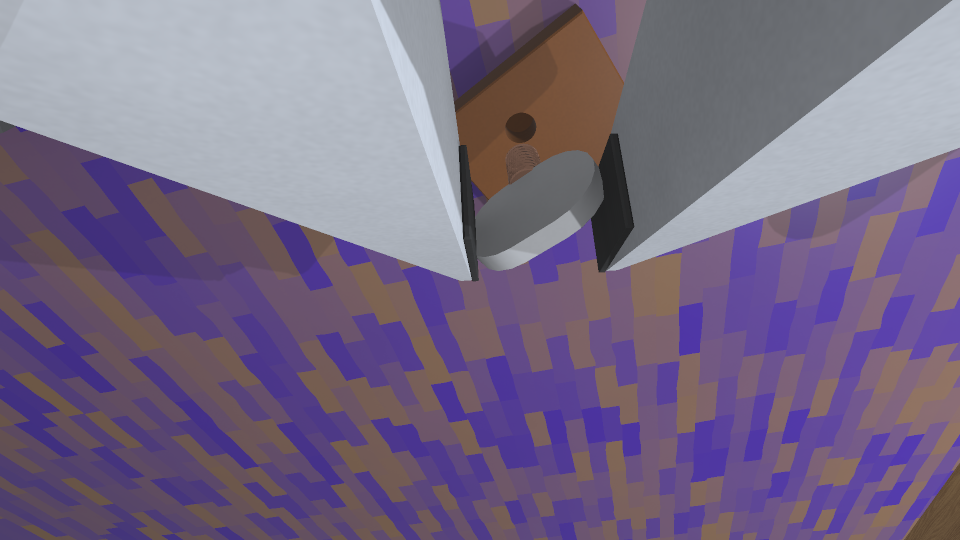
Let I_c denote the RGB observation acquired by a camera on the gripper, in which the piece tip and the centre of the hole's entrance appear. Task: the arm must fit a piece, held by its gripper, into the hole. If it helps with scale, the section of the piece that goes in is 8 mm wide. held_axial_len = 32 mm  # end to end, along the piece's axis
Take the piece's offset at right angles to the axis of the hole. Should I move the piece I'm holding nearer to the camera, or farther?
I should move it farther.
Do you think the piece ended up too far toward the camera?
Yes
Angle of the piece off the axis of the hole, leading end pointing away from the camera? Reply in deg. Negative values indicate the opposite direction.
-2.9
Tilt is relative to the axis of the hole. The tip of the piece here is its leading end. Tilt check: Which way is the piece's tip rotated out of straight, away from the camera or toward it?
The tip is rotated 2.9° toward the camera.
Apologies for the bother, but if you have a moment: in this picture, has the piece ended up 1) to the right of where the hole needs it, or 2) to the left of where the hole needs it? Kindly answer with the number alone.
2
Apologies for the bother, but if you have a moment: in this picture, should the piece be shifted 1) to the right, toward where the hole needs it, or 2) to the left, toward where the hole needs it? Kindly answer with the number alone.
1
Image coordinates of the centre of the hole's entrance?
(520, 128)
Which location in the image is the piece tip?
(522, 158)
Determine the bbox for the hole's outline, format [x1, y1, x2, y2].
[505, 112, 536, 143]
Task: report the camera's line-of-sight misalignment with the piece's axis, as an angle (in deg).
28.4
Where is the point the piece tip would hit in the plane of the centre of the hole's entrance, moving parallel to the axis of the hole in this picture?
(512, 113)
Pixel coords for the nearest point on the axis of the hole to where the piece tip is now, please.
(531, 175)
